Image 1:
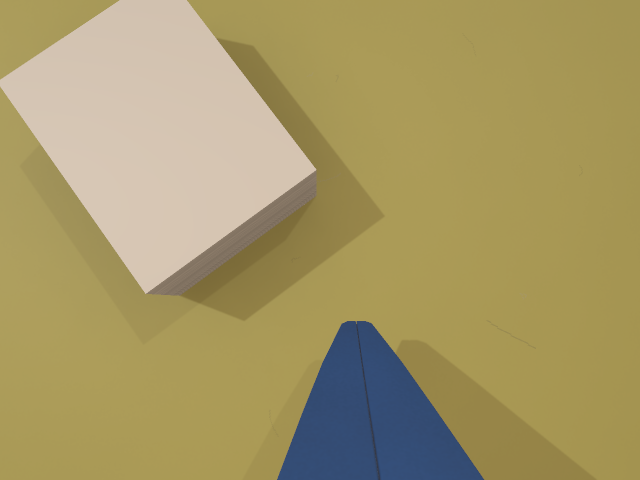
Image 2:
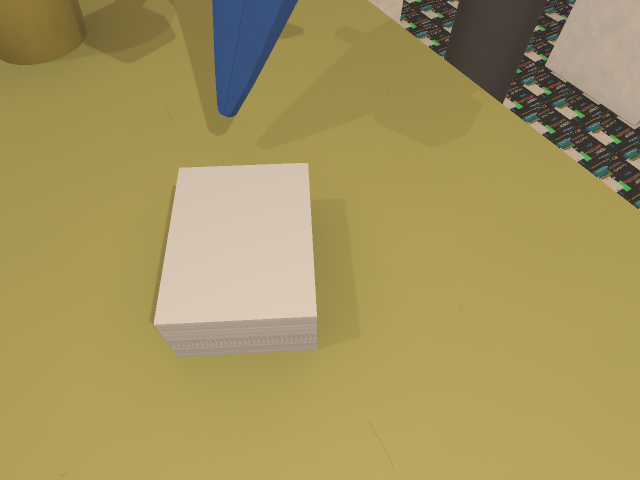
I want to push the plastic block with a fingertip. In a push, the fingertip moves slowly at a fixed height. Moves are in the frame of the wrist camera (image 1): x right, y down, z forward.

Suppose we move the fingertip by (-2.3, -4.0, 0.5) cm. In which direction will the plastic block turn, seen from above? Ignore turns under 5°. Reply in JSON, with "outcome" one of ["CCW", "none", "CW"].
{"outcome": "CCW"}

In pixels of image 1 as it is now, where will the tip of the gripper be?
(265, 169)
